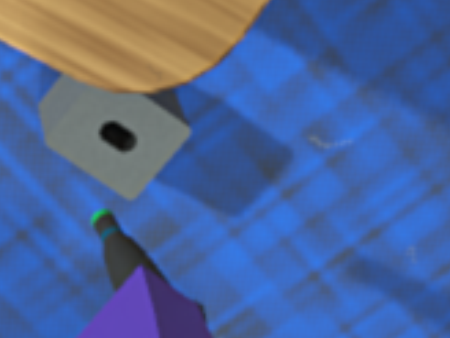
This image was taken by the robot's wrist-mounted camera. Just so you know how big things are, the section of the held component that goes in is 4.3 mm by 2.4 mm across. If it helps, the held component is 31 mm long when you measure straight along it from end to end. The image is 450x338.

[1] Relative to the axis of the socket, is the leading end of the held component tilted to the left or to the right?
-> left
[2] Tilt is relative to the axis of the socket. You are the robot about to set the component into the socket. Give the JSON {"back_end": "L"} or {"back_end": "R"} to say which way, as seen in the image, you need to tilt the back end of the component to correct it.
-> {"back_end": "L"}
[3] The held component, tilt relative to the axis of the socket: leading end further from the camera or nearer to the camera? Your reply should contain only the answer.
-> nearer
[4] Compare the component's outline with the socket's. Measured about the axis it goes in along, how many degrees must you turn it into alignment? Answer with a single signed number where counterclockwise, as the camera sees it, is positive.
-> +27.6 degrees
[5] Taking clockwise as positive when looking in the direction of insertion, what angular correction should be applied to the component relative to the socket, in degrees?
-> -27.6°
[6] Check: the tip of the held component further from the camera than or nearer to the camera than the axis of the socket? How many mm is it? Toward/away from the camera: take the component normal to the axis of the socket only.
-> 3 mm further
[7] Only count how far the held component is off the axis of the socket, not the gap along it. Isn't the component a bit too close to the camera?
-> No
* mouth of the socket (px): (118, 136)
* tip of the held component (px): (105, 223)
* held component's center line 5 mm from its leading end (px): (121, 253)
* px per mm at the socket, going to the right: 9.1
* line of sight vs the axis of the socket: 26.1°
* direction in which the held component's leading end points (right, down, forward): [-0.32, -0.60, 0.73]
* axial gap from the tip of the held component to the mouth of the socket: 13 mm
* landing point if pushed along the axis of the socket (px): (91, 168)
